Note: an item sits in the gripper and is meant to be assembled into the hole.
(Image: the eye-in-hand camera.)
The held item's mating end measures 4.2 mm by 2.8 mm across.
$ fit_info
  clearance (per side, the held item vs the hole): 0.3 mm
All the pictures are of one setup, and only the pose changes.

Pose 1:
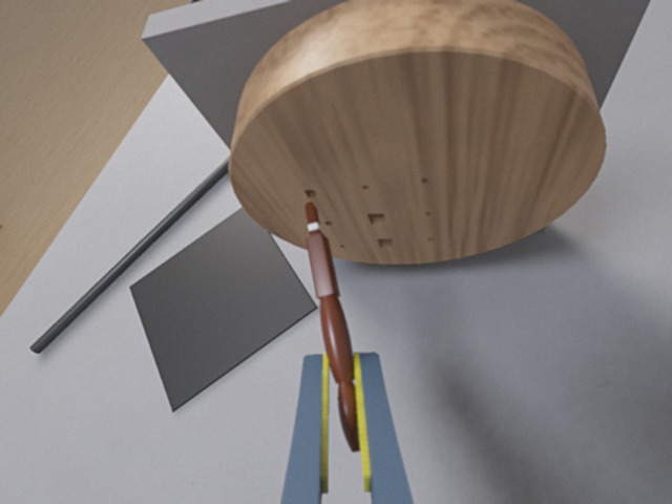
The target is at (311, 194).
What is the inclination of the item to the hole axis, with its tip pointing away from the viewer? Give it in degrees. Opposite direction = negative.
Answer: -3

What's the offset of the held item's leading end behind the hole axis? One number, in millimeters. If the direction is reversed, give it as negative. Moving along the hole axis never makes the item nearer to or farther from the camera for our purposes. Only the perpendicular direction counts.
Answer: -6.8
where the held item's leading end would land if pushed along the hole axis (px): (311, 181)

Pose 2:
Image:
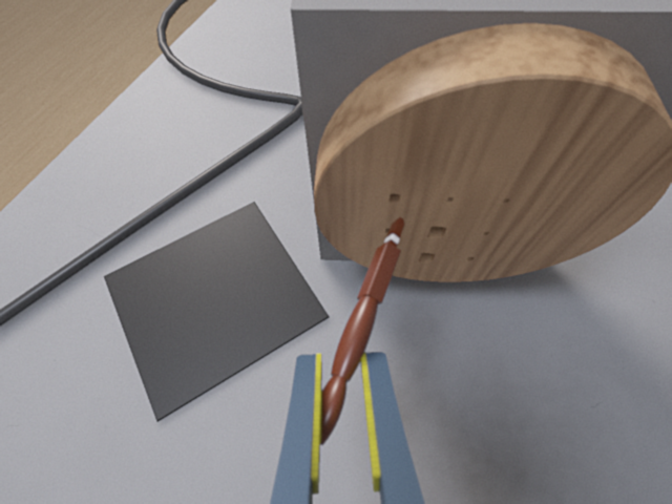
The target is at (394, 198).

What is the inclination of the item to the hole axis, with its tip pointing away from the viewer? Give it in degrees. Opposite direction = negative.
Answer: 3

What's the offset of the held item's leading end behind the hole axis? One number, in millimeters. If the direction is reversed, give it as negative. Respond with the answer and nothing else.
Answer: -1.1
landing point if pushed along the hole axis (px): (399, 195)

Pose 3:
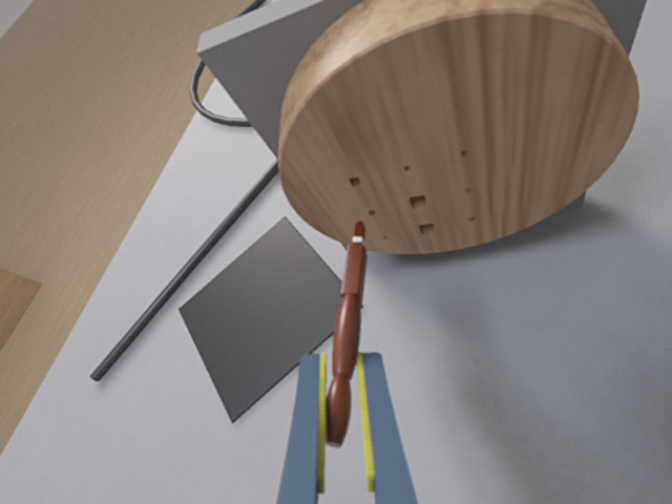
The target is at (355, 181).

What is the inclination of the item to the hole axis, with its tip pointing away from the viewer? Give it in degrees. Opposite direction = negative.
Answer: 9

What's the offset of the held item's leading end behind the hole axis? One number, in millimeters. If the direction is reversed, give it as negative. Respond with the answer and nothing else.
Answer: 3.4
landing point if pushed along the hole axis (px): (358, 187)

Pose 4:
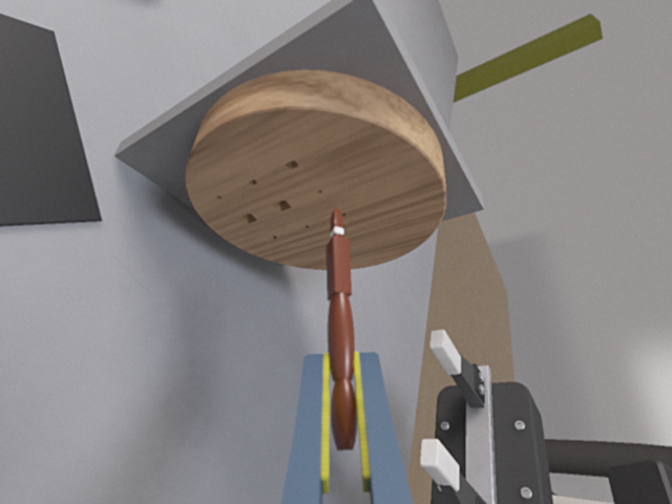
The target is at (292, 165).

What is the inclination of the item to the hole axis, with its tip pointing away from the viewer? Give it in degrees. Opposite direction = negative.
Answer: -1

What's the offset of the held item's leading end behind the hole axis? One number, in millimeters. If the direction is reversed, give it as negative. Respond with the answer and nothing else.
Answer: -12.7
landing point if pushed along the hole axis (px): (341, 147)

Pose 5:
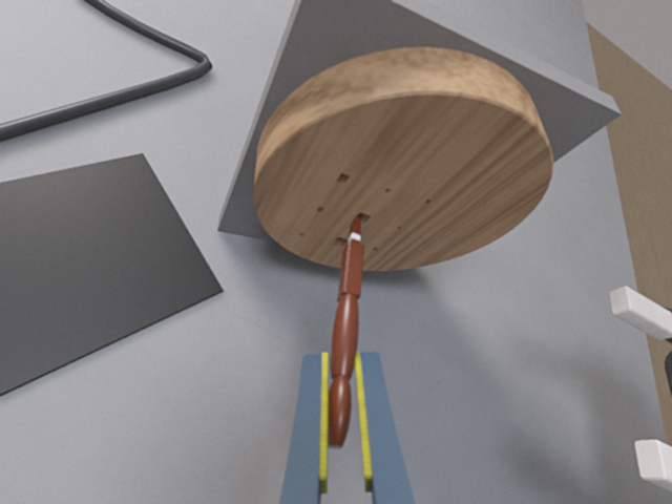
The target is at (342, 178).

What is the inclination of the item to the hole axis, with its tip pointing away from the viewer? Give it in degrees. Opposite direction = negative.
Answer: 7

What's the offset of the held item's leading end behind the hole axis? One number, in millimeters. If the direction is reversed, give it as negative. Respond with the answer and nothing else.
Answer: 0.8
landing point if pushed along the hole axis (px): (353, 179)

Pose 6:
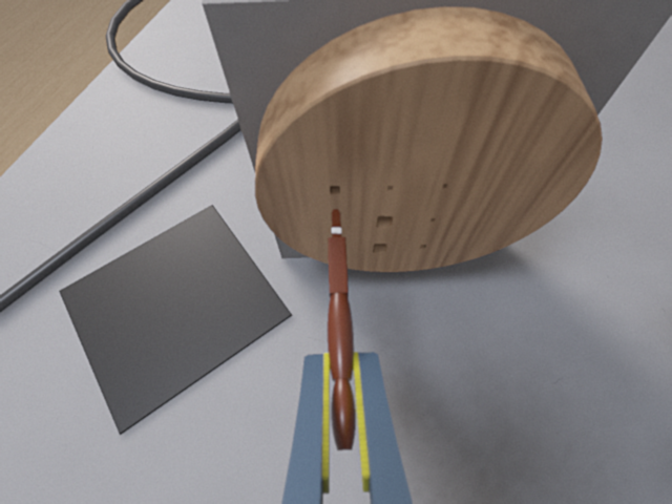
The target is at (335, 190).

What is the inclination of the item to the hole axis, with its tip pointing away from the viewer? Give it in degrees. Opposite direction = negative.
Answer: 0

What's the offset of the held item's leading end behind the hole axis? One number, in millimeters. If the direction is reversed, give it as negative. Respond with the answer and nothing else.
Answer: 0.0
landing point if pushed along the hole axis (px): (335, 190)

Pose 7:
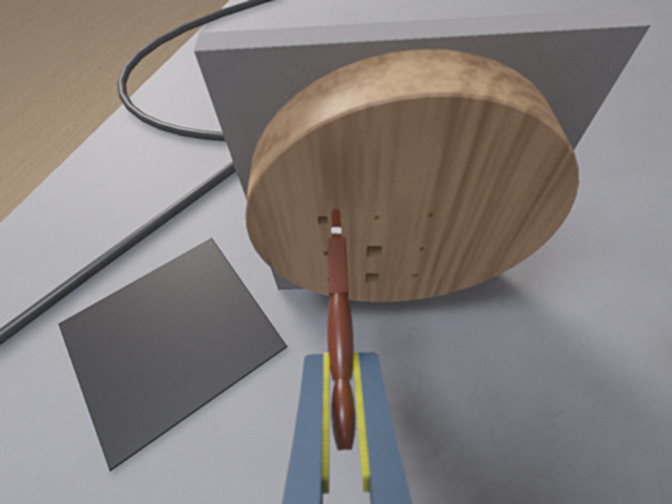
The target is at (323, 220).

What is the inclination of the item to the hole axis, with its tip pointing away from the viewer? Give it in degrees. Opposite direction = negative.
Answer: -5

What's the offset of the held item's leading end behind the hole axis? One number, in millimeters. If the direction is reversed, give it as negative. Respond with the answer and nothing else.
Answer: -7.8
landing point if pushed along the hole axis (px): (335, 204)

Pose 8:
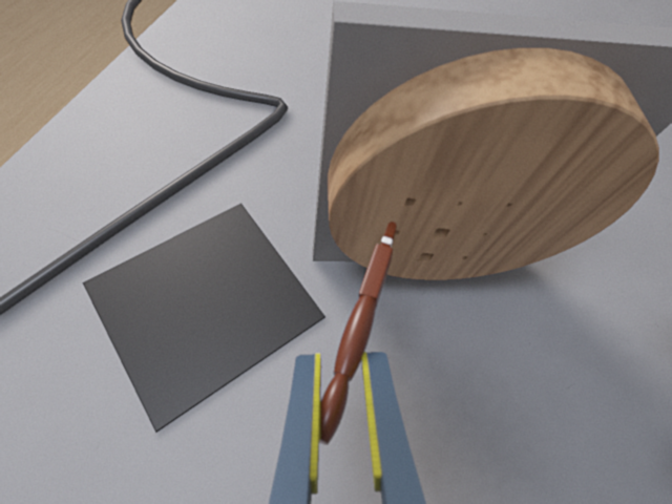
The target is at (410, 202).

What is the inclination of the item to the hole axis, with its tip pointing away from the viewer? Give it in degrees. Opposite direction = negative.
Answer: 10

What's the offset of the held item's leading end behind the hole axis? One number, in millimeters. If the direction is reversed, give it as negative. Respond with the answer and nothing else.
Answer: -5.6
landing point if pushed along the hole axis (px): (390, 195)
